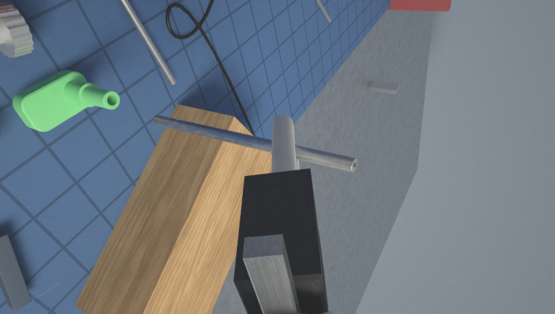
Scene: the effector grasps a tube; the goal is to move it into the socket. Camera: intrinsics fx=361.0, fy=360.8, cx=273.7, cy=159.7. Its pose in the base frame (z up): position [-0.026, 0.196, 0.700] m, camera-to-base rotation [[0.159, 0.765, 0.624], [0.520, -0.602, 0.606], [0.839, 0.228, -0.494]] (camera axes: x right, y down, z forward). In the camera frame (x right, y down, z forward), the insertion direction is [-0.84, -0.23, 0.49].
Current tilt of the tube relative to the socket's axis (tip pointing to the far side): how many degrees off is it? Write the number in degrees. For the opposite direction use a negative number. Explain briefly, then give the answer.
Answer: If it were straight, the tube would be seen about 42° from end-on
It's seen about 41° from end-on
Its rear end leans 42 - 41 = 1° to the near side, so its tip points to the far side
Final answer: +1
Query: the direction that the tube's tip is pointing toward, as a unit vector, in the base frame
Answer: [0.02, 0.00, -1.00]
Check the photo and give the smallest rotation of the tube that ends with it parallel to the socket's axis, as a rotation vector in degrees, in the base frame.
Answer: [0, 1, 0]
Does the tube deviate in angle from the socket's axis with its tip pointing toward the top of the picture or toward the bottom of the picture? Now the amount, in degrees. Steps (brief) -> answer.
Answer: Tip at (157, 120)
50 mm back along its center line: (221, 134)
If it were straight, that would be at (222, 136)
The difference has a component of 1.6 px toward the top of the picture
At about 1.91 px/mm, that's 1.6 / 1.91 = 0.8 mm
Its rear end leans asin(0.8 / 50) = 1° that way, so its tip points toward the bottom of the picture
Final answer: 1° down
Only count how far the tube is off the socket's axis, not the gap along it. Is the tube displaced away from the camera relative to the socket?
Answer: Yes
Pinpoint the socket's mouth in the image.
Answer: (112, 100)
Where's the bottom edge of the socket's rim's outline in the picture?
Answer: (110, 105)
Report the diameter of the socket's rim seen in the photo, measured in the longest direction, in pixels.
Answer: 11
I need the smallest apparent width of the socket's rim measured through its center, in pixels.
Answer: 10
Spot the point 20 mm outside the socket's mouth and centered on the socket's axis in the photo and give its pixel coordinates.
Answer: (132, 105)
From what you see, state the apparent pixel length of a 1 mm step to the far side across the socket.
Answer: 1.4
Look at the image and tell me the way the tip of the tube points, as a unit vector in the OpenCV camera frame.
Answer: [-0.83, -0.21, 0.51]
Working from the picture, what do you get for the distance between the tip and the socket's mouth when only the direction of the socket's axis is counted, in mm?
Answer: 38.7
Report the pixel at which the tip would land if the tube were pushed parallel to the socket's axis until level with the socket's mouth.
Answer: (116, 109)
